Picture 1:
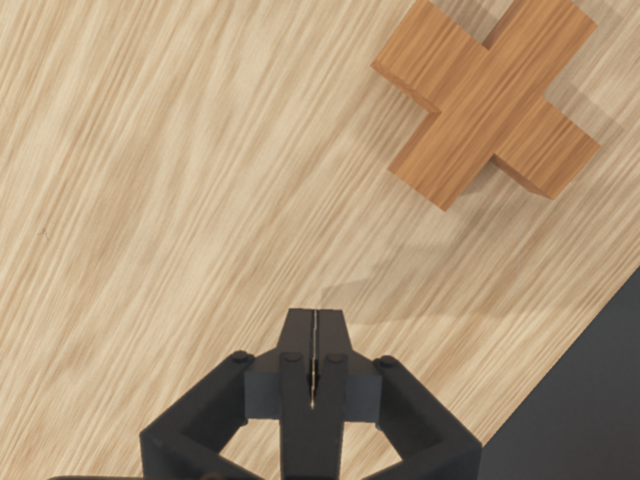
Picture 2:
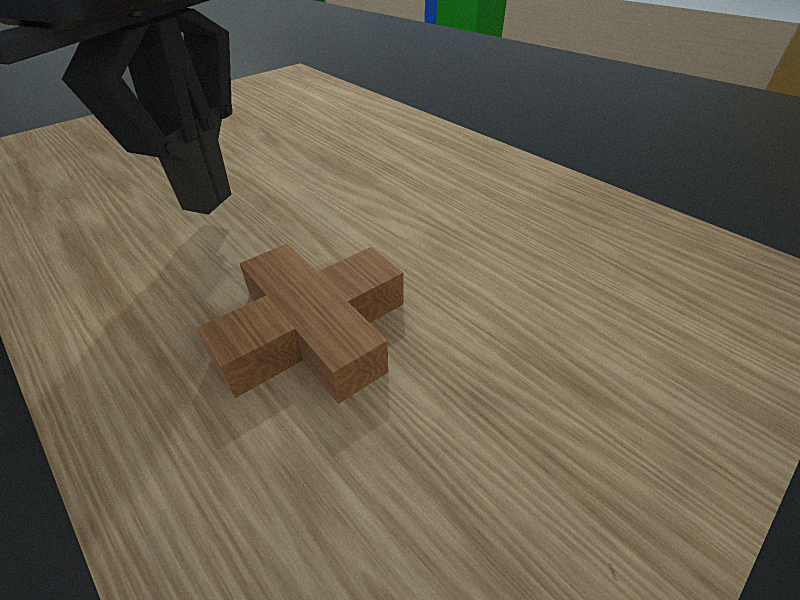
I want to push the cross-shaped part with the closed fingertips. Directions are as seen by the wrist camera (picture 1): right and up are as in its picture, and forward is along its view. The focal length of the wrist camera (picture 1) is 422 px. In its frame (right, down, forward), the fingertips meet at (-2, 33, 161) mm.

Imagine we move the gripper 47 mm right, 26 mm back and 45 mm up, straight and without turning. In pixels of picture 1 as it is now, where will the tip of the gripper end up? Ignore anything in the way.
(460, 203)

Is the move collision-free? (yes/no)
yes
